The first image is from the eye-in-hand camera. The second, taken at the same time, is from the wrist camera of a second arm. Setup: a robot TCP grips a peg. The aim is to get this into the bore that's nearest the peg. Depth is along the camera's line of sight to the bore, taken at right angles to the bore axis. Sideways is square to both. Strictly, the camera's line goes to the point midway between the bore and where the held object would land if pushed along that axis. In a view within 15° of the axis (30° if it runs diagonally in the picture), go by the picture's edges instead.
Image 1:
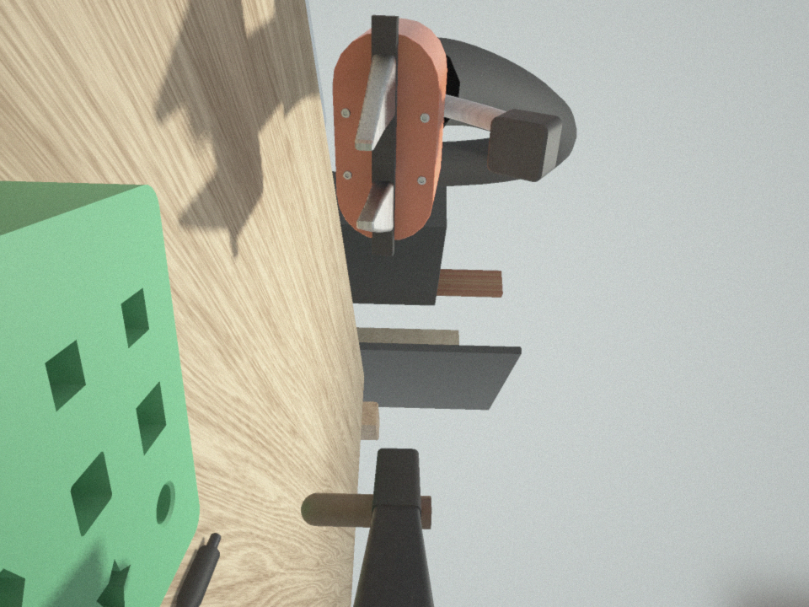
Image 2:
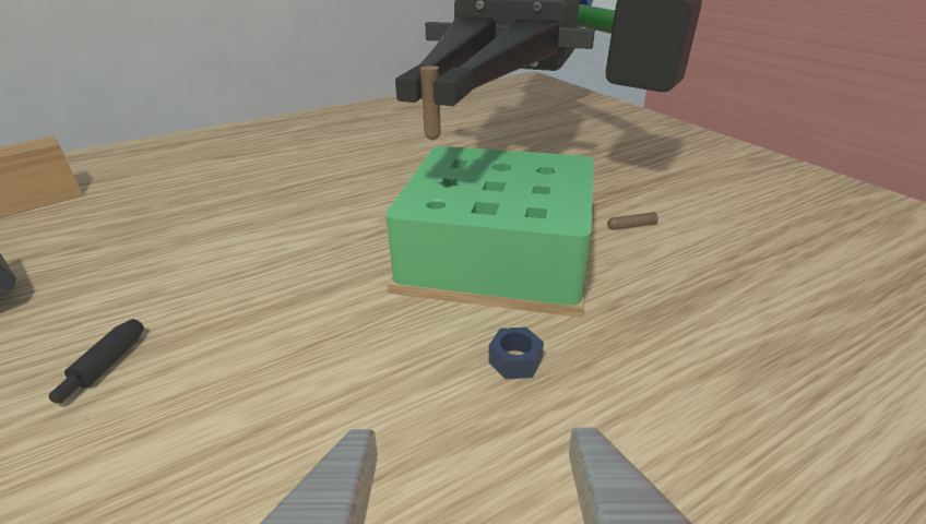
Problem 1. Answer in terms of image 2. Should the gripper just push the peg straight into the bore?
Yes. It's lined up and straight, so guide it straight in.
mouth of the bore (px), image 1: [166, 504]
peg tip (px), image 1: [301, 508]
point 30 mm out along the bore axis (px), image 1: [296, 507]
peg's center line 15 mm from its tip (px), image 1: [366, 510]
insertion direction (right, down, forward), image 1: [-1.00, -0.03, 0.00]
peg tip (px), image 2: [432, 139]
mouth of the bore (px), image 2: [436, 204]
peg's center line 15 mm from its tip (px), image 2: [431, 104]
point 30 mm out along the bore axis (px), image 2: [433, 142]
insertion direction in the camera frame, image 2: [0.01, 0.83, 0.55]
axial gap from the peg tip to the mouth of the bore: 31.1 mm
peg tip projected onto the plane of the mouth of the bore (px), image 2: [436, 203]
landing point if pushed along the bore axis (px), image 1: [165, 505]
